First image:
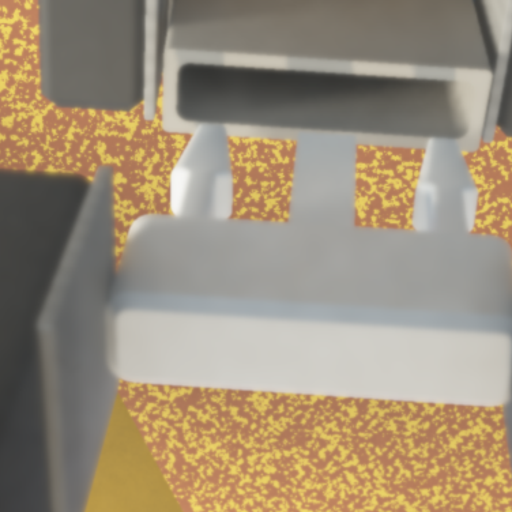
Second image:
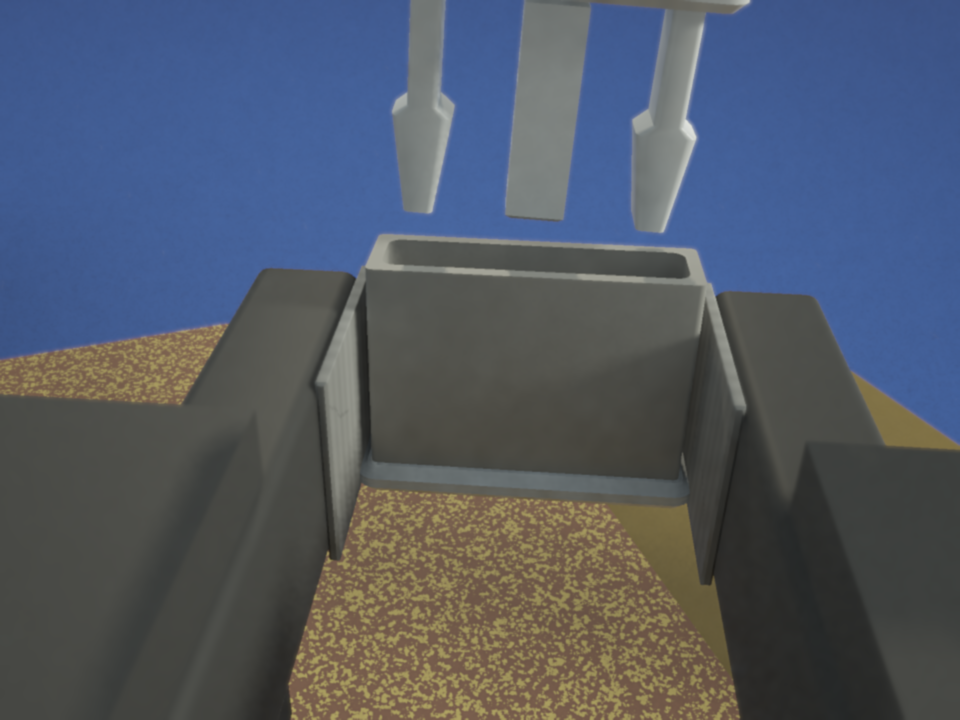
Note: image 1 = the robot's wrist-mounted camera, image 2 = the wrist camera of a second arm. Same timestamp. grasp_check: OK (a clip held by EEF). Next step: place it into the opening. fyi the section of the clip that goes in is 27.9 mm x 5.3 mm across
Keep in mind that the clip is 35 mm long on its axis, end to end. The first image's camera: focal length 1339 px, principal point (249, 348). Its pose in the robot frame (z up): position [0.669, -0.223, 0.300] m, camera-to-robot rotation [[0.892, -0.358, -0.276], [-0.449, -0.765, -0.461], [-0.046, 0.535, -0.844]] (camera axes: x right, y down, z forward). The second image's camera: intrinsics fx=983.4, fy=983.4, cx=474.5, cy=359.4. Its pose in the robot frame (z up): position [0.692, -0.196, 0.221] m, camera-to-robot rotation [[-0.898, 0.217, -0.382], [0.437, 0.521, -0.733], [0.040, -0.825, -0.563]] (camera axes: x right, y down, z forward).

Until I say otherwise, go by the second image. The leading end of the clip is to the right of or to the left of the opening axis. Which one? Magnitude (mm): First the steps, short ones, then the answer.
Leading end at (533, 210), opening at (535, 258)
Gap along the axis ≈ 3.2 mm
Pushed straight in, it lands at (531, 241)
Its miss has a component of 4.6 px left
Scale that way ≈ 10.27 px/mm
Offset = 4.6 / 10.27 = 0.4 mm
Final answer: 0.4 mm left
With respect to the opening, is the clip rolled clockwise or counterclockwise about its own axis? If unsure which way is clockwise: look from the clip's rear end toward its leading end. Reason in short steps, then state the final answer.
Across its leading end, its midline runs from (405, 200) to (661, 221)
Matched to the opening, that would run from (406, 198) to (661, 223)
So it's rolled about 2° counterclockwise
Final answer: Counterclockwise
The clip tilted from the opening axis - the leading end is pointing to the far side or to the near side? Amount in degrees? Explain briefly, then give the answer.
If it were straight, the clip would be seen about 70° from end-on
It's seen about 66° from end-on
Its rear end leans 70 - 66 = 4° to the near side, so its leading end points to the far side
Final answer: 4° to the far side
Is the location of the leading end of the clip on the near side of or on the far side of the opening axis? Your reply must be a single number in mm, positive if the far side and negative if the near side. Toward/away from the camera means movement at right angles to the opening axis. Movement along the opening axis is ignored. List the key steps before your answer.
The second image: leading end at (533, 210), opening at (535, 258)
The first image: leading end at (325, 156), opening at (324, 101)
Let g be the gap along the axis, d the offset away from the second image's camera, and s the offset to the right in the second image
s ≈ -0.4 mm
In the second image it looks 4.6 mm out along the axis: 0.92 g + 0.39 d = 4.6
In the first image it looks 5.3 mm out along the axis: 0.46 g + 0.88 d - 0.11 s = 5.3
Solving: g = 3.2 mm, d = 4.3 mm
Final answer: 4.3
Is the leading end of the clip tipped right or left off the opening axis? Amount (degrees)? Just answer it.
3° left
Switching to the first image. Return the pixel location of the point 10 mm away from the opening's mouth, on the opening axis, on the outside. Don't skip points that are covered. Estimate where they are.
(326, 152)
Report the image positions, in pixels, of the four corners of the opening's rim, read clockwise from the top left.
(177, 61), (477, 82), (467, 140), (175, 120)
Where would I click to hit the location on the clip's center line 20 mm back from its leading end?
(319, 258)
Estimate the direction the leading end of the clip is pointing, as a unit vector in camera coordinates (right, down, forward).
[0.08, -0.55, 0.83]
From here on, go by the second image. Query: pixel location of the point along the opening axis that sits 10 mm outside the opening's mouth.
(541, 156)
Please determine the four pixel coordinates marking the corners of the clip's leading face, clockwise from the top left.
(408, 189), (658, 210), (664, 233), (402, 211)
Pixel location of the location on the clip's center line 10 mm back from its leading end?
(544, 111)
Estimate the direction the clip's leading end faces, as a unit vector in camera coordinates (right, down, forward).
[-0.07, 0.84, 0.54]
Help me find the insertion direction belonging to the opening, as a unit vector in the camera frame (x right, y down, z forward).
[-0.02, 0.88, 0.48]
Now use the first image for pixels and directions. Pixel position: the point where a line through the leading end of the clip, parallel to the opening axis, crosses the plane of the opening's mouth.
(325, 140)
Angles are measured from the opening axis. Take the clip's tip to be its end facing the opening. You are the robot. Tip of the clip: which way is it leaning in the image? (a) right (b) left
a
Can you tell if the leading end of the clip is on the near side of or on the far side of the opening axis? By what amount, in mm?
4.3 mm to the far side
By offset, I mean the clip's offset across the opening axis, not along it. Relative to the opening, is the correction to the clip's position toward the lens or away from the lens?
Toward the lens
